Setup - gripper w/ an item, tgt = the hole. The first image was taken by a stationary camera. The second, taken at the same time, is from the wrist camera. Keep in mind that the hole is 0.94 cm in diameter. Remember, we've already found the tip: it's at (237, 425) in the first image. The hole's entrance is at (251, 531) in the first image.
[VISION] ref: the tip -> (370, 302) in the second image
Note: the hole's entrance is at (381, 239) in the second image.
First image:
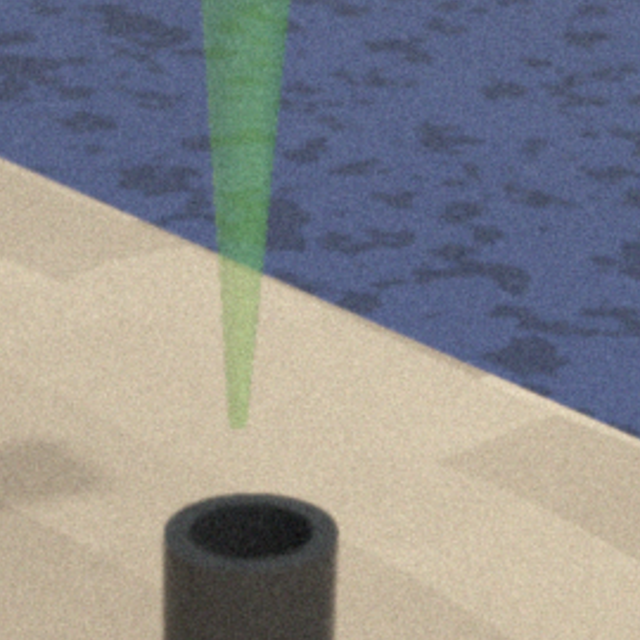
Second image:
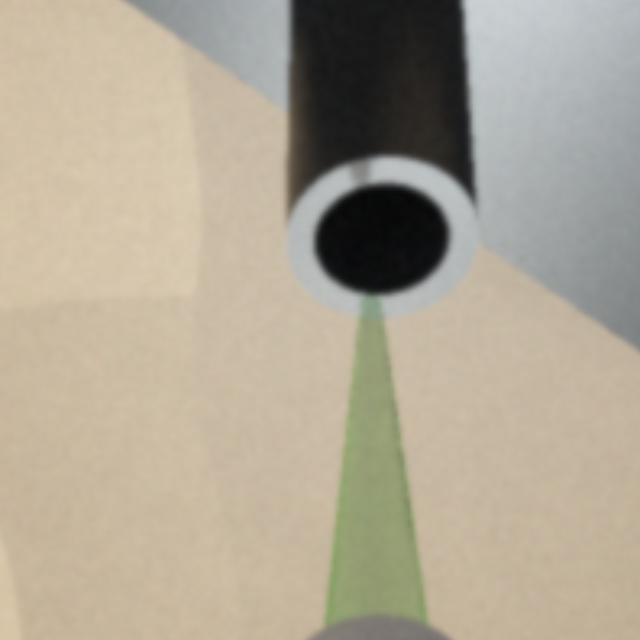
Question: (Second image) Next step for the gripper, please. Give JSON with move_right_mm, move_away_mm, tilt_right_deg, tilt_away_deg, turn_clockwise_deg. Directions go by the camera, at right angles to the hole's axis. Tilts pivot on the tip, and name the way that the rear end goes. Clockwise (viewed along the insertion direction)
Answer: {"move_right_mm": 0.8, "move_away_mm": 0.9, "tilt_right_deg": 0, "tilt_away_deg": 0, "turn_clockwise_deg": 0}
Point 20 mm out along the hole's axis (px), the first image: (256, 287)
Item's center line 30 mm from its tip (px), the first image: (244, 42)
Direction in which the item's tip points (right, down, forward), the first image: [-0.07, 0.95, 0.32]
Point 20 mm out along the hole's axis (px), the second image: (385, 414)
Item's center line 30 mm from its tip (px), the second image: (375, 592)
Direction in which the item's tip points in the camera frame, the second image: [0.13, -0.72, 0.68]
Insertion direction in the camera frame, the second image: [0.13, -0.72, 0.68]
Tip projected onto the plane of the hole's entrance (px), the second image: (369, 230)
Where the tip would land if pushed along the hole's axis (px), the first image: (235, 530)
